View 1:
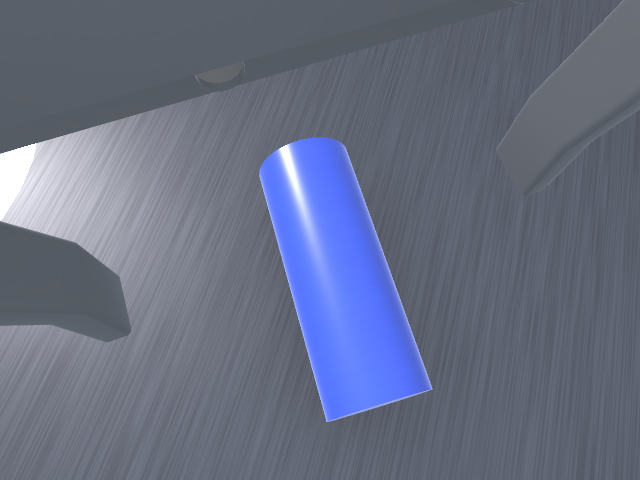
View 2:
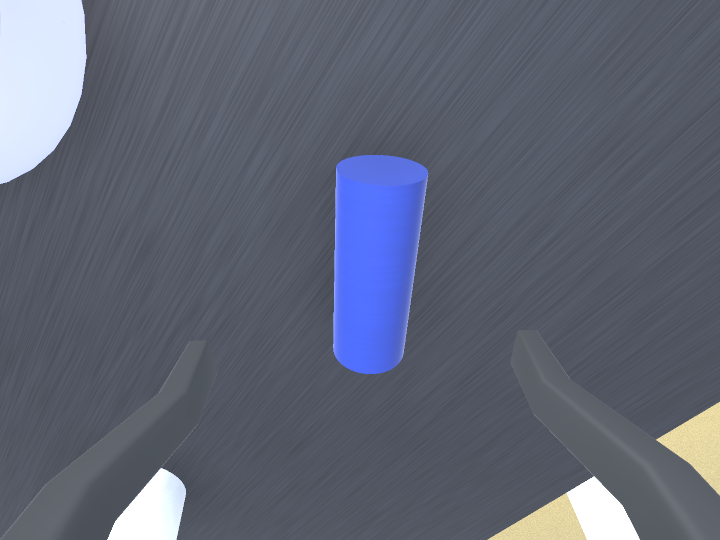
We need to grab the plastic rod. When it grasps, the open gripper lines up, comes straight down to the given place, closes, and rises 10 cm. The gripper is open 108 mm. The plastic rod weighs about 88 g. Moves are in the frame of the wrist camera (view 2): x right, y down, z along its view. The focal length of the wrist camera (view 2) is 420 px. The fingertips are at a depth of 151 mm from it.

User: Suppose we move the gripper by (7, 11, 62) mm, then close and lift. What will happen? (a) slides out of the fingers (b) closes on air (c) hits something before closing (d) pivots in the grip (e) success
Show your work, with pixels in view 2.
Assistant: Open fingertips: (269, 354) and (482, 347)
Their height above the table: 22 mm
Way in: clear.
The fingers overlap it by 15 mm from their tips.
Width at the pads: 35 mm
Once gripped, the pads press on it about 15° from head-on.
Weight: about 88 g
Center of mass: (374, 270), 45 mm horizontally from the middle of where it's gripped
The pads can hold that.
Answer: e

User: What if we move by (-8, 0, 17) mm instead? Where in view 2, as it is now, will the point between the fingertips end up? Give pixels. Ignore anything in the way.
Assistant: (343, 344)

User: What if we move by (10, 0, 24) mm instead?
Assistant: (387, 341)

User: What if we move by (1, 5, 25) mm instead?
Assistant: (365, 352)

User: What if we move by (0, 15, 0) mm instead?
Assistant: (363, 394)

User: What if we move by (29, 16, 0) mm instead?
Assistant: (443, 398)

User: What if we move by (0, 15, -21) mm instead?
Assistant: (363, 412)

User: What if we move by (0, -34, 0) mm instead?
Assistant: (363, 258)

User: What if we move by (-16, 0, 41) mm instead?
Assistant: (327, 335)
